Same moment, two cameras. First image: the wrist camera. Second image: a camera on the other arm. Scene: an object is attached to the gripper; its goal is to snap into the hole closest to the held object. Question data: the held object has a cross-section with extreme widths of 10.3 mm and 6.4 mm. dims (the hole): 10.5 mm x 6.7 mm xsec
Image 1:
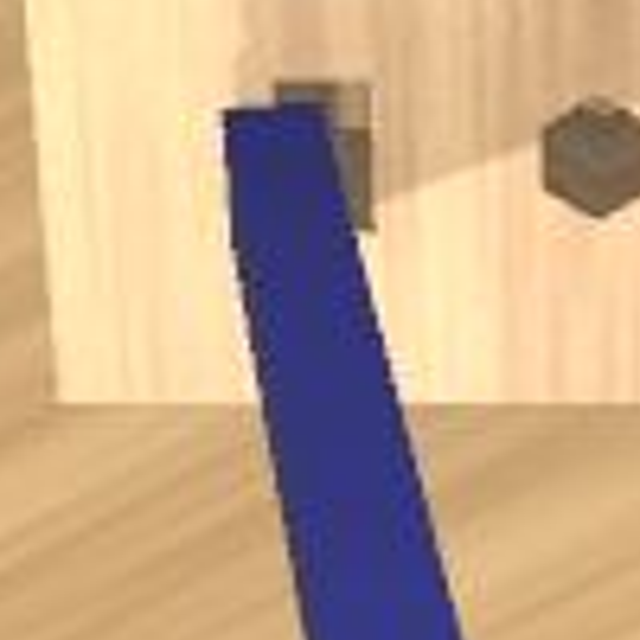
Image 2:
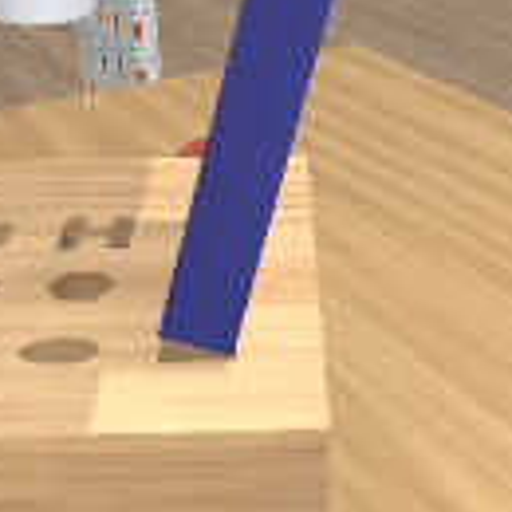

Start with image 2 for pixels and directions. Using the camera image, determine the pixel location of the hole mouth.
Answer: (197, 348)
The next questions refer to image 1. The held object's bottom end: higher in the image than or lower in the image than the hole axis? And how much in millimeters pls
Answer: Lower, 0.1 mm
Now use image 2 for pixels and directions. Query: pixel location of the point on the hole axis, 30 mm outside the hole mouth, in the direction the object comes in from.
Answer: (183, 142)
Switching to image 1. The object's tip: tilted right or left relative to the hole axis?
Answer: Left
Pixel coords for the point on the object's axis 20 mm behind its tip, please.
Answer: (311, 335)
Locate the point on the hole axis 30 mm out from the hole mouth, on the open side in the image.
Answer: (257, 276)
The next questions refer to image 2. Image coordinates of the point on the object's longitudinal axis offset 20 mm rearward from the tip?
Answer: (234, 197)
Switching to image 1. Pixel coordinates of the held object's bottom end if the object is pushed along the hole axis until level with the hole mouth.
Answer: (281, 160)
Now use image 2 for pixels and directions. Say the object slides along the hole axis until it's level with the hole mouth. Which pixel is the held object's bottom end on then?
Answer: (197, 359)
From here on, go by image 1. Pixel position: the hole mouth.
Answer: (323, 158)
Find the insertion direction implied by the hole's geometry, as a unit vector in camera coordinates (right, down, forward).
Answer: [0.00, -0.33, 0.94]
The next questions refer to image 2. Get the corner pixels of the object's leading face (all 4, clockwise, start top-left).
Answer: (160, 322), (233, 340), (233, 356), (157, 337)
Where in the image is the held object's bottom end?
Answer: (196, 339)
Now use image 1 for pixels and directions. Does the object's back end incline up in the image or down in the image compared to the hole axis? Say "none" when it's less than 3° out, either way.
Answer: Down
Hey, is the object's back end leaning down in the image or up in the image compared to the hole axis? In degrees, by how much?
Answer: Down, 17°
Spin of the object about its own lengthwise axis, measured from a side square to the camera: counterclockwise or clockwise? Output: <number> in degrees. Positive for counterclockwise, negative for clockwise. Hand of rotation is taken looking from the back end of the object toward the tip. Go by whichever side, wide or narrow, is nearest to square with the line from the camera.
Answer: -8
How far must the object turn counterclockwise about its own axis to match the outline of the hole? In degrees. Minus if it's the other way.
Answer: 0
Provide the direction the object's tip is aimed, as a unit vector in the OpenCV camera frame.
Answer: [-0.23, -0.58, 0.78]
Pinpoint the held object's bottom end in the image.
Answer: (274, 170)
